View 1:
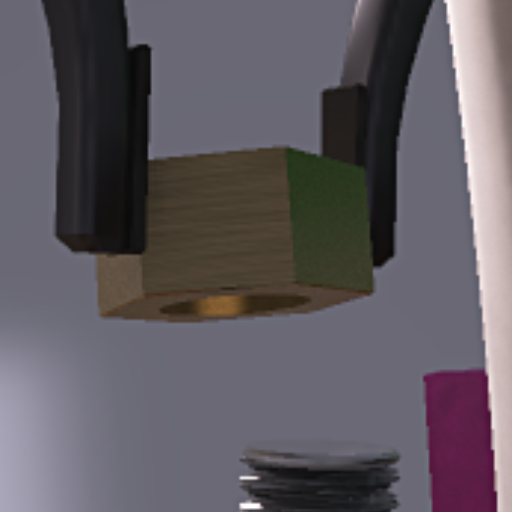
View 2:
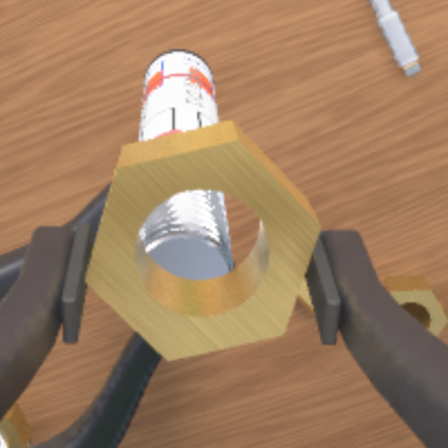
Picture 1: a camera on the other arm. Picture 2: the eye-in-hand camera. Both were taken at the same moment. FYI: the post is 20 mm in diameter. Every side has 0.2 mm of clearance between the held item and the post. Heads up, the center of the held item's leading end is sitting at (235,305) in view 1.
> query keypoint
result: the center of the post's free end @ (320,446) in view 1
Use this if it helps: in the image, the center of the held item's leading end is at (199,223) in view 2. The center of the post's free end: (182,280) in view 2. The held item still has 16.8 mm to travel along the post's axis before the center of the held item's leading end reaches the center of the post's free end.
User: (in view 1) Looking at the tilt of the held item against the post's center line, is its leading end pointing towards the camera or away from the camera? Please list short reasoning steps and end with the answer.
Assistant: If it were straight, the held item would be seen about 90° from end-on
It's seen about 97° from end-on
Its rear end leans 97 - 90 = 7° away from the camera, so its leading end points towards the camera
So: towards
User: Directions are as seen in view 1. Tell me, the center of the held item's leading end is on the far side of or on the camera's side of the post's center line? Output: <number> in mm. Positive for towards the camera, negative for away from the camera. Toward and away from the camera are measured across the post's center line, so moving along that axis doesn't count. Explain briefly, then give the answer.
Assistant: View 1: leading end at (235,305), post at (320,446)
View 2: leading end at (199,223), post at (182,280)
Let g be the gap along the axis, d the offset away from view 1's camera, and s the offset to the right in view 1
s ≈ -11.3 mm
In view 1 it looks 18.3 mm out along the axis: 1.0 g + 0.1 d = 18.3
In view 2 it looks -9.5 mm out along the axis: 0.47 g - 0.65 d + 0.6 s = -9.5
Solving: g = 16.7 mm, d = 16.2 mm
So: -16.2
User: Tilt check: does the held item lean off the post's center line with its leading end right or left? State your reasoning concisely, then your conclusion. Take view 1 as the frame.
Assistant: Leading end at (235,305)
10 mm back along its center line: (230,231)
If it were straight, that would be at (237,230)
The difference has a component of 7.5 px left
At about 7.53 px/mm, that's 7.5 / 7.53 = 1.0 mm
Its rear end leans asin(1.0 / 10) = 6° that way, so its leading end points right
So: right
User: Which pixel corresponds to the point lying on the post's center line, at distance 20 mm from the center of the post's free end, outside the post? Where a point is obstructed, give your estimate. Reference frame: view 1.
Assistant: (325,280)
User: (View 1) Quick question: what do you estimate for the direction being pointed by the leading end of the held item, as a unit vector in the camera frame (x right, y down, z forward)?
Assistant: [0.07, 1.00, 0.00]
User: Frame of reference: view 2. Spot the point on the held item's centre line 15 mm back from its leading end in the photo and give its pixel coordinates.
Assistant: (202,250)
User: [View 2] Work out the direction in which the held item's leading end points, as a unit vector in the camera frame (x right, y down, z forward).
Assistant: [-0.02, -0.15, 0.99]
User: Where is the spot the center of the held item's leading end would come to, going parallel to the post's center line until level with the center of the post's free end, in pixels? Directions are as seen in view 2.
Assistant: (197,184)
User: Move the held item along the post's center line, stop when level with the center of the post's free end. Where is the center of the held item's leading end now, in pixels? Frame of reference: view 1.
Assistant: (232,432)
